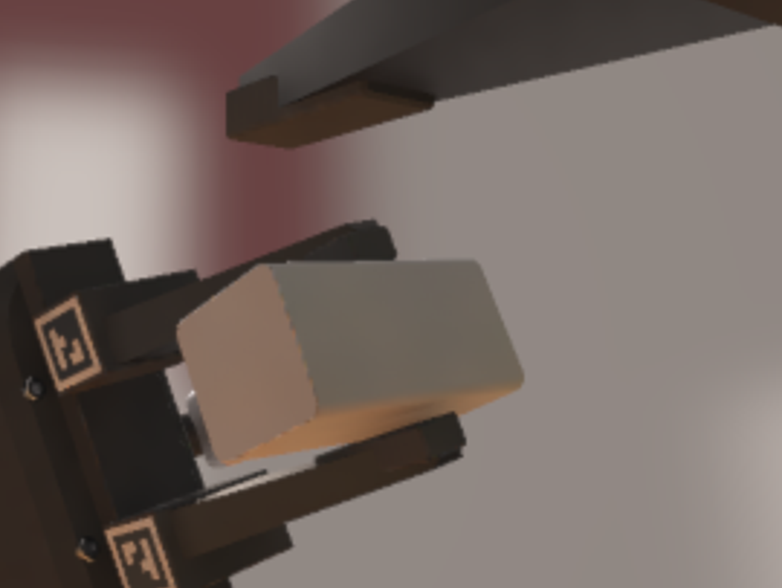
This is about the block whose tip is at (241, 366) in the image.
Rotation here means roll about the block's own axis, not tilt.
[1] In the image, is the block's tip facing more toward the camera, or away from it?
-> toward

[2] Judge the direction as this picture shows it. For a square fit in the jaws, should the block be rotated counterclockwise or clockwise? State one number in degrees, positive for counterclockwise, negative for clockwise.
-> -6

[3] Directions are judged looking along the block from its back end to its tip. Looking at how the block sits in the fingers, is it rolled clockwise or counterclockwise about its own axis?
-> clockwise
